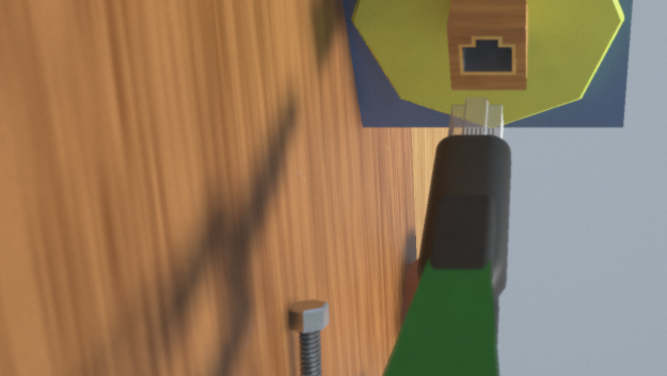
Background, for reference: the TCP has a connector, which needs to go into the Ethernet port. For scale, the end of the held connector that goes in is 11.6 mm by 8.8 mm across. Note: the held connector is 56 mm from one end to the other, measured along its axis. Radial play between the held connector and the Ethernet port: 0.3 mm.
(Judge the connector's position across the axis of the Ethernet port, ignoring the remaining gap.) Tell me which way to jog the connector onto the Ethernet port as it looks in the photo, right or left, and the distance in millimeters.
Right, 1 millimeter
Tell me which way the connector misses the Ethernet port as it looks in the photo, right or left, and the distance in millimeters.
Left, 1 millimeter
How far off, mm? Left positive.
1 mm
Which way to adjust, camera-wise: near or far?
Near.
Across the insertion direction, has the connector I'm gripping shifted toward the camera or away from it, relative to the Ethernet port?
It has shifted away from the camera.
